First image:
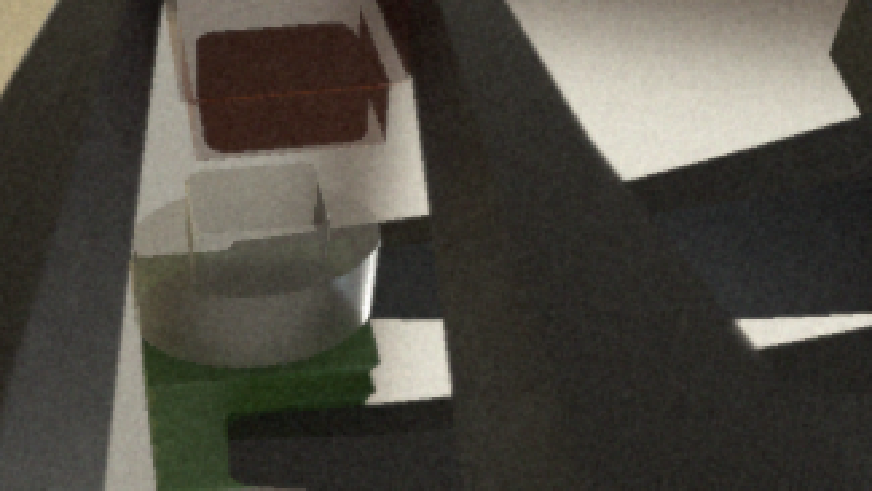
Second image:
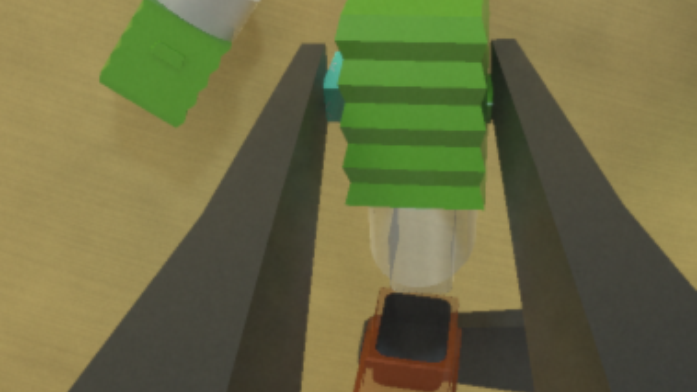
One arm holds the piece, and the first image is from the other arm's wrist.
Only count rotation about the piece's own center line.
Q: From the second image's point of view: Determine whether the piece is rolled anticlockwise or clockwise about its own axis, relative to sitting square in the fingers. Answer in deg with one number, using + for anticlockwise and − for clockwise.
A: -6
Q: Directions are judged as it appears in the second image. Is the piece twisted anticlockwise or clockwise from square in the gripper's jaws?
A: clockwise
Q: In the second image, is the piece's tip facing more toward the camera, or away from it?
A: away
